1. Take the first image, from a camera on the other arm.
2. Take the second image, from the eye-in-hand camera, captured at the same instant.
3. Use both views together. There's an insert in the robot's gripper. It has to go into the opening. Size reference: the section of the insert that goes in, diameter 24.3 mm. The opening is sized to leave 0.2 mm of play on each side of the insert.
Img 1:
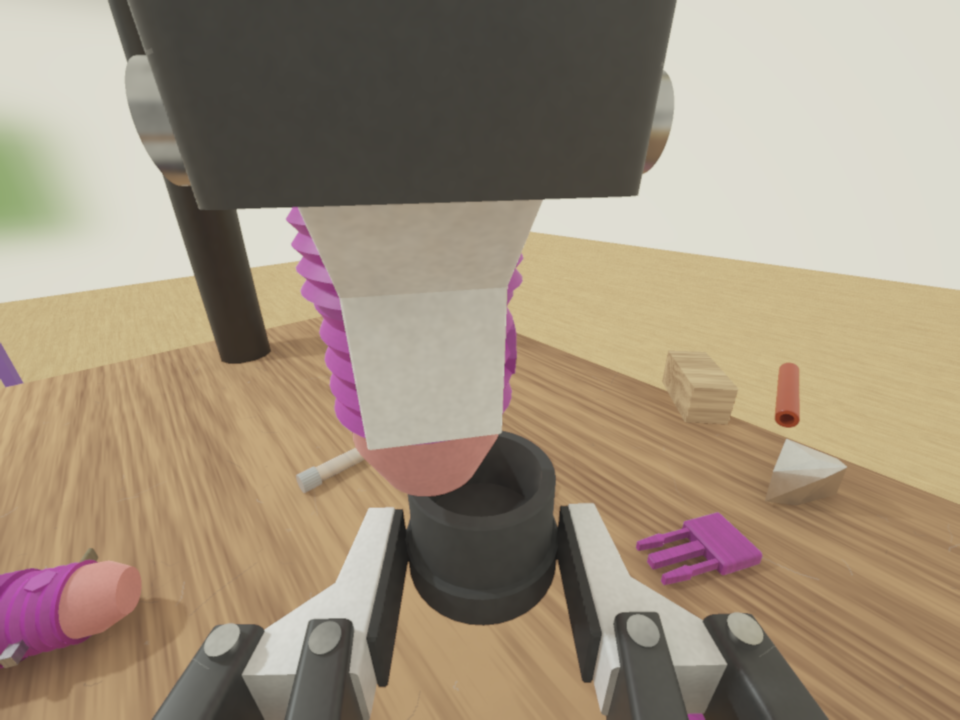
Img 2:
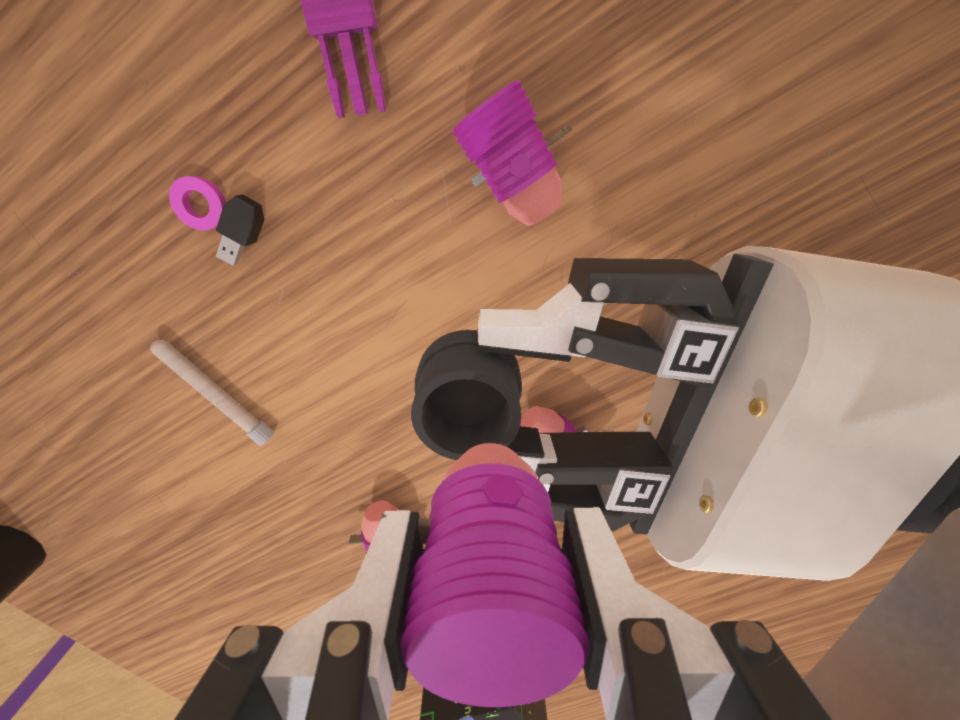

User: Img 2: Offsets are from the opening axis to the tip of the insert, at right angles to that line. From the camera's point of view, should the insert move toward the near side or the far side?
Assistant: Toward the near side.
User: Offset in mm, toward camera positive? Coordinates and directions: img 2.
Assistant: -9.7 mm
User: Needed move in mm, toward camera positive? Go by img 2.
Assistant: 9.7 mm
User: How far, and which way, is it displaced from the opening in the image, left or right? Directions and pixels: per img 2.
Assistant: 6.6 mm right
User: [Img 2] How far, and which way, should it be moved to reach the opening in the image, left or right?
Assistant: 6.6 mm left
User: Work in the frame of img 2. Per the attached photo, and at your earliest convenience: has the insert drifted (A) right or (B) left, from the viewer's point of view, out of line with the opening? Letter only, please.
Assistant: A
